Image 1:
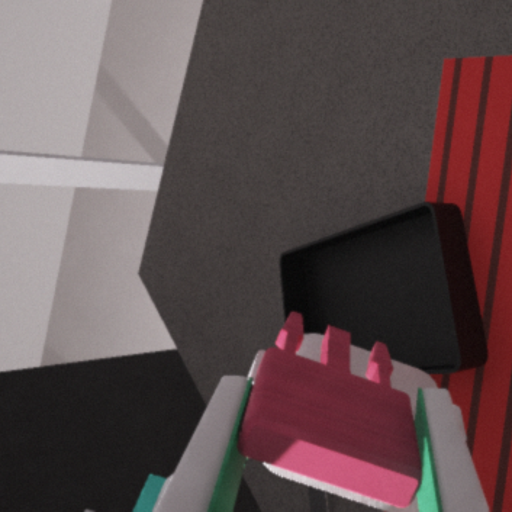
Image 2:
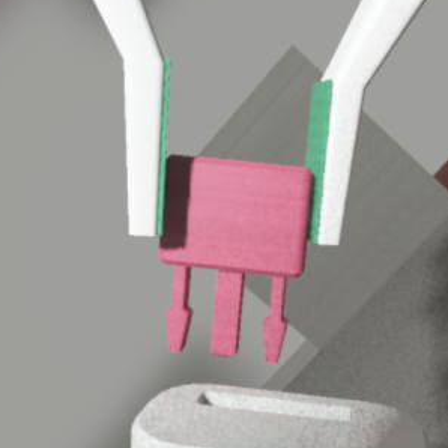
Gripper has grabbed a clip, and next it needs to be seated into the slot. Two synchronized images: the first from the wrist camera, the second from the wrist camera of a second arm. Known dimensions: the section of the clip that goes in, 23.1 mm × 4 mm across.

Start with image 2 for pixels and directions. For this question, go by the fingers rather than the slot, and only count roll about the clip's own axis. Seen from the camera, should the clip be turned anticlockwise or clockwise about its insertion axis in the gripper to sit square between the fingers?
Anticlockwise
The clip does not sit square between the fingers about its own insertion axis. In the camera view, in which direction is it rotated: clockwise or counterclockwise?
Clockwise
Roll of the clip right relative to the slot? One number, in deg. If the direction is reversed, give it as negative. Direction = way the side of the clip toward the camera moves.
0.1
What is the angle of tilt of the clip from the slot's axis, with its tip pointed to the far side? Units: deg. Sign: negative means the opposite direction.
-1.4
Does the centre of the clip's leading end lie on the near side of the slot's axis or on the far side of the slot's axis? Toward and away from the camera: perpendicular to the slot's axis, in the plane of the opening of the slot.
far side
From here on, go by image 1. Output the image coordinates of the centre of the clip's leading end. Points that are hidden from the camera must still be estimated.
(336, 336)
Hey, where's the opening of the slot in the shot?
(355, 434)
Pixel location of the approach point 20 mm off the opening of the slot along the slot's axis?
(355, 511)
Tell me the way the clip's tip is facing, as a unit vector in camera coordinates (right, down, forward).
[-0.02, -0.20, 0.98]
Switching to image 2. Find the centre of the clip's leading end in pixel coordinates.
(224, 353)
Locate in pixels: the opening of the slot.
(274, 405)
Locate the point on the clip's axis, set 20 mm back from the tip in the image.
(233, 251)
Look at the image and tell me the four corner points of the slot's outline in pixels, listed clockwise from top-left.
(202, 390), (351, 407), (351, 421), (194, 403)
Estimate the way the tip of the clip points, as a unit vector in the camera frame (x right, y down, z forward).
[-0.10, 0.99, 0.12]
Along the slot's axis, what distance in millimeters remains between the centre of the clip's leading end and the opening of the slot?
0.2 mm
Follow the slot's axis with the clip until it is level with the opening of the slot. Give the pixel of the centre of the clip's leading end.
(224, 355)
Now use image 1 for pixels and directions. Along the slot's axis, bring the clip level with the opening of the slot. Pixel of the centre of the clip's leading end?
(336, 335)
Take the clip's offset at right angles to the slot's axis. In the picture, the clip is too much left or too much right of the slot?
Too much left
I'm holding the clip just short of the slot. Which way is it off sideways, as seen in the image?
Left.
